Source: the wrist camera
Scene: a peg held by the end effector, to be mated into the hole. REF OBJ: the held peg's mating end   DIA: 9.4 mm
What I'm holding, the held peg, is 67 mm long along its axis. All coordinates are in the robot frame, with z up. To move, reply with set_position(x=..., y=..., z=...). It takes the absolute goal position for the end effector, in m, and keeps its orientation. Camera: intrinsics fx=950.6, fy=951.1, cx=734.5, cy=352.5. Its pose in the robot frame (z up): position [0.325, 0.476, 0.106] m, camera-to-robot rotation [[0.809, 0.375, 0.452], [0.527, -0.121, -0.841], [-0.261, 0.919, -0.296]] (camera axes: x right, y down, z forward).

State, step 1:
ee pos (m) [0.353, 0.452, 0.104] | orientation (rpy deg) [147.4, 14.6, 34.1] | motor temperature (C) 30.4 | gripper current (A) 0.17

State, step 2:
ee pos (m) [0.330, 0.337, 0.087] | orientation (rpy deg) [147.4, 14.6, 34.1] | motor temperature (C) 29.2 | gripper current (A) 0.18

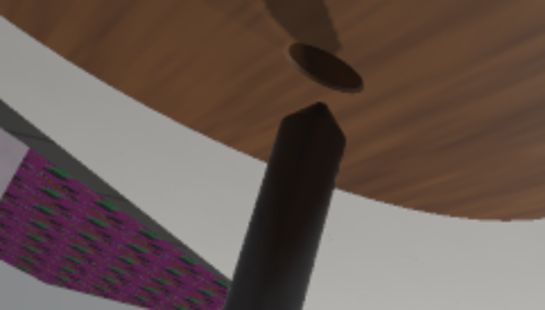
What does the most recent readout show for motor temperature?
29.2 C

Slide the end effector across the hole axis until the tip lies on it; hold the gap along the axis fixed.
set_position(x=0.328, y=0.339, z=0.087)

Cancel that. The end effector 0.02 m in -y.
set_position(x=0.330, y=0.317, z=0.087)
